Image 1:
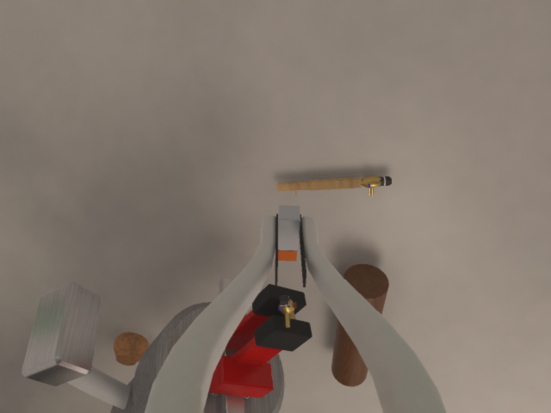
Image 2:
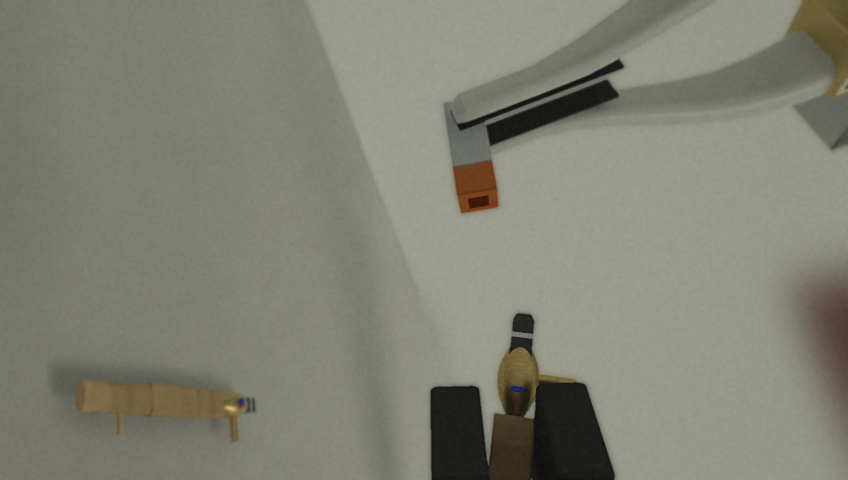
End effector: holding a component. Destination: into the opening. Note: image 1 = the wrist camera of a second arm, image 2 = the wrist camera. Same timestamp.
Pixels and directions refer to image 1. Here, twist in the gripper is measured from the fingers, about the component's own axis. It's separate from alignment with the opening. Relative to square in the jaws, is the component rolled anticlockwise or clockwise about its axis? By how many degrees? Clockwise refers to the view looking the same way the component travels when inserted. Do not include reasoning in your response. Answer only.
Anticlockwise, 7 degrees
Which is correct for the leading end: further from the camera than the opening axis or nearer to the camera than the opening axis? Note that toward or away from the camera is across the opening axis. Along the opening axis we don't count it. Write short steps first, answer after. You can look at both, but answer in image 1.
Image 1: leading end at [283, 298], opening at [286, 254]
Image 2: leading end at [524, 314], opening at [478, 202]
Let g be the gap along the axis, d the offset away from image 1's camera, and s the offset to the right in image 1
s ≈ 0.1 mm
In image 1 it looks 19.9 mm out along the axis: 0.66 g - 0.75 d = 19.9
In image 2 it looks 21.3 mm out along the axis: 0.86 g + 0.03 d + 0.51 s = 21.3
Solving: g = 24.9 mm, d = -4.6 mm
Final answer: Nearer
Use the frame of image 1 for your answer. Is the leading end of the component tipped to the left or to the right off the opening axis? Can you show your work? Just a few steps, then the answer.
Leading end at [283, 298]
20 mm back along its center line: [289, 312]
If it were straight, that would be at [281, 322]
The difference has a component of 7.1 px to the right
At about 2.05 px/mm, that's 7.1 / 2.05 = 3.5 mm
Its rear end leans asin(3.5 / 20) = 10° that way, so its leading end points to the left
Final answer: Left
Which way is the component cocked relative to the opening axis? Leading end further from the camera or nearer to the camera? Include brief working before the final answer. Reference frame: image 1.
Leading end at [283, 298]
20 mm back along its center line: [289, 312]
If it were straight, that would be at [281, 322]
The difference has a component of 9.9 px further from the camera
At about 1.78 px/mm, that's 9.9 / 1.78 = 5.6 mm
Its rear end leans asin(5.6 / 20) = 16° that way, so its leading end points nearer to the camera
Final answer: Nearer
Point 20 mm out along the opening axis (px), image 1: [284, 283]
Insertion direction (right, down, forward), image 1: [0.03, -0.74, -0.67]
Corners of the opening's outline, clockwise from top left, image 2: [467, 198], [488, 195], [489, 205], [469, 208]
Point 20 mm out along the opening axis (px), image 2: [494, 293]
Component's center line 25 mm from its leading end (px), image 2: [510, 460]
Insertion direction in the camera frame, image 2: [-0.10, -0.88, 0.47]
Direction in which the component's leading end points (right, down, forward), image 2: [0.14, -0.96, 0.25]
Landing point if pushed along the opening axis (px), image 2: [501, 197]
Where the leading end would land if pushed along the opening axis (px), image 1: [285, 262]
